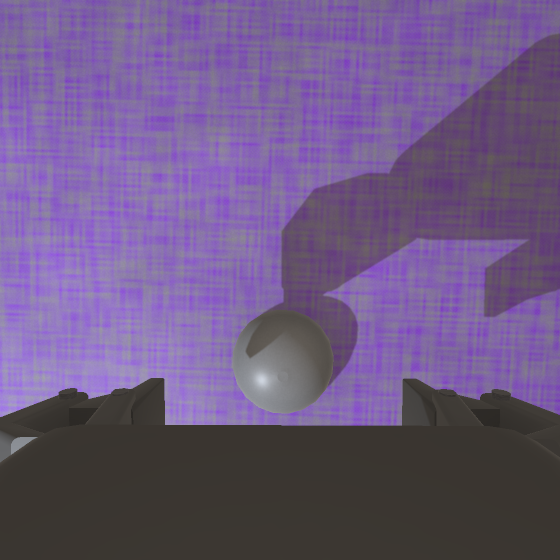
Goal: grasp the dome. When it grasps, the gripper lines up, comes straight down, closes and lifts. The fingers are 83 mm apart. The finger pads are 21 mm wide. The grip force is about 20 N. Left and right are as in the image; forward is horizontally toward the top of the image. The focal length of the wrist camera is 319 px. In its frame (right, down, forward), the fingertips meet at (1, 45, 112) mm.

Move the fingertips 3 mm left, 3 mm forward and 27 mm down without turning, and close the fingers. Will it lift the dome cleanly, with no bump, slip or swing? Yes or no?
No
